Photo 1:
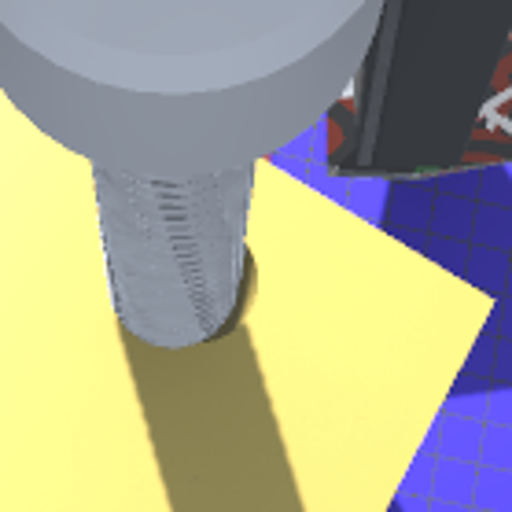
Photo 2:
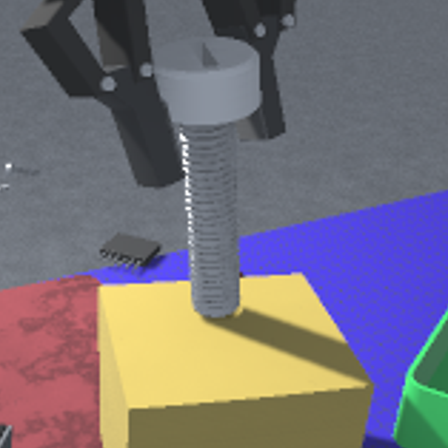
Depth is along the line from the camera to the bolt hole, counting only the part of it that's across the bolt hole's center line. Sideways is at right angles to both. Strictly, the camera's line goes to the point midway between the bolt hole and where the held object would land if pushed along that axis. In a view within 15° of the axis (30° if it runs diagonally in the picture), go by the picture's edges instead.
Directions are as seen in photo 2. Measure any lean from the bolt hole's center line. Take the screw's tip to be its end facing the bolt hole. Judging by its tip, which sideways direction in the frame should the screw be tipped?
Left

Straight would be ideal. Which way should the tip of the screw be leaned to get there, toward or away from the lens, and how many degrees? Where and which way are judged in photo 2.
Toward the lens, 7°

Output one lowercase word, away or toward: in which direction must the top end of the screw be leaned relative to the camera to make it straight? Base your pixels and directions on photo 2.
away

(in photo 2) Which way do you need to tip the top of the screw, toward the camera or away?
away

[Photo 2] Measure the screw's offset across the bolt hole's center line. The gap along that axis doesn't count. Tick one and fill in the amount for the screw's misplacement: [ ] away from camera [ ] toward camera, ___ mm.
Toward camera, 5 mm
